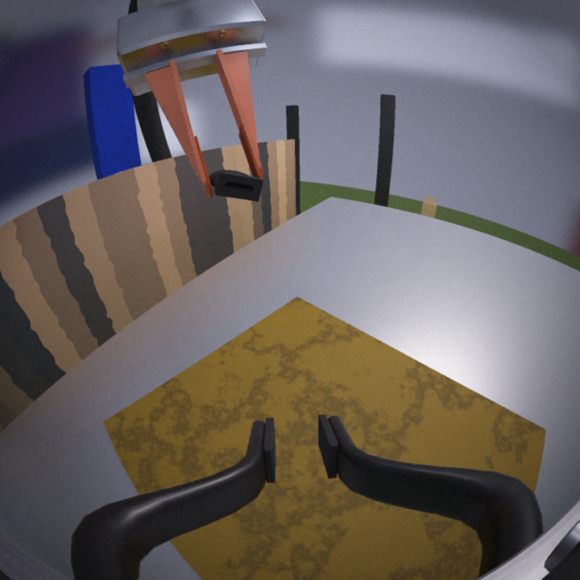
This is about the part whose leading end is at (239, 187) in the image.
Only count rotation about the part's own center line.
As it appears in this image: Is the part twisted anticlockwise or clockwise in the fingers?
Clockwise
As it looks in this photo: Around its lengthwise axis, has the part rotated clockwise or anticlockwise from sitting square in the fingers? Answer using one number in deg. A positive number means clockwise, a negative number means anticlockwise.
25
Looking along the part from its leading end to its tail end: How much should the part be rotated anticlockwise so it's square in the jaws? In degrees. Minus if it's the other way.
25
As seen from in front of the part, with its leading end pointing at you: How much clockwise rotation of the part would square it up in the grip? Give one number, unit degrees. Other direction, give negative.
-25
